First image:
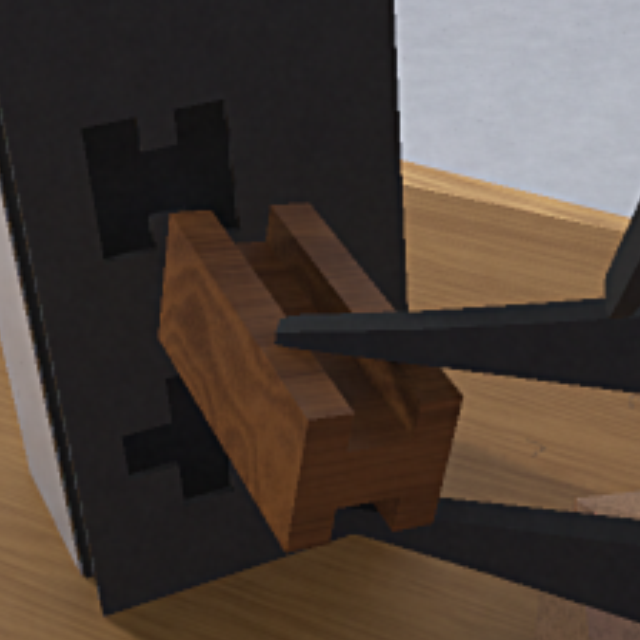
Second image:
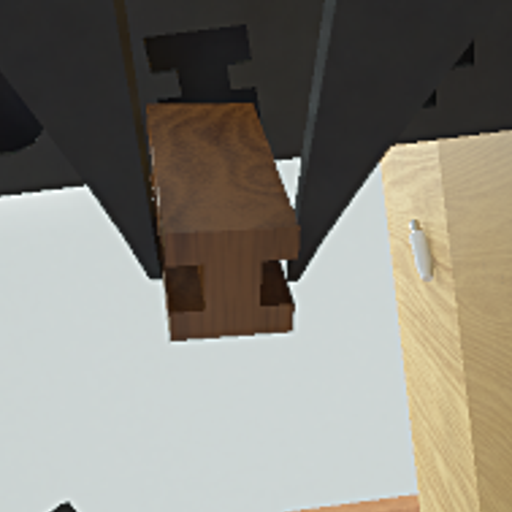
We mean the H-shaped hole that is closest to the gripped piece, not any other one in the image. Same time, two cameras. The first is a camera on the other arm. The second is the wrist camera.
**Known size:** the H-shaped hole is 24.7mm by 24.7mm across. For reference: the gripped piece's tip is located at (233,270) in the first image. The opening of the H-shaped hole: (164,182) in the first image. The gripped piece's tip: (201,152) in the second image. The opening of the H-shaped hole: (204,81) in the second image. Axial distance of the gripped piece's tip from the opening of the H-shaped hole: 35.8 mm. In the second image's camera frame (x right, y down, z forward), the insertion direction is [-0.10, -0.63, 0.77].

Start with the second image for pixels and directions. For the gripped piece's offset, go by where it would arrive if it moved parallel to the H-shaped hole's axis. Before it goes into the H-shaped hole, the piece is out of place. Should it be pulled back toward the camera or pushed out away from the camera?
Pulled back
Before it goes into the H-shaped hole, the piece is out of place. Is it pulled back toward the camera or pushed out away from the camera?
Pushed out
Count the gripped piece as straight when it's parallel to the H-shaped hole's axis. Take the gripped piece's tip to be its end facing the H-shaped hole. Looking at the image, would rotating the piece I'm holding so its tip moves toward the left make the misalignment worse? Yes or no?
Yes
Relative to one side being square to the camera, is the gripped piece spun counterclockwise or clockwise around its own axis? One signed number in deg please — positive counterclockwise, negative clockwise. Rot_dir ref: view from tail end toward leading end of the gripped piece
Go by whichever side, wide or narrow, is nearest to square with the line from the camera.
-11
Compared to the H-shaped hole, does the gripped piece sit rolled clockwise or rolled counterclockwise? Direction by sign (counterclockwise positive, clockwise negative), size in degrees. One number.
-10
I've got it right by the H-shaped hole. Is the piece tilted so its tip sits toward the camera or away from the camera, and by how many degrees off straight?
Tip away from the camera, 2°
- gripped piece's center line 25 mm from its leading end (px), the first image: (298,364)
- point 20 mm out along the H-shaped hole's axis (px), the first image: (204,228)
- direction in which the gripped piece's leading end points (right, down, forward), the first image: [-0.46, -0.59, 0.67]
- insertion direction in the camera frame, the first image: [-0.46, -0.49, 0.74]
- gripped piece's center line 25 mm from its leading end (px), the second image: (215,211)
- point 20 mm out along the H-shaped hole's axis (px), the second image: (202,115)
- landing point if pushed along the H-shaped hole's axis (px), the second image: (204,85)
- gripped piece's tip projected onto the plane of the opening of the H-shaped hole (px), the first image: (158,182)
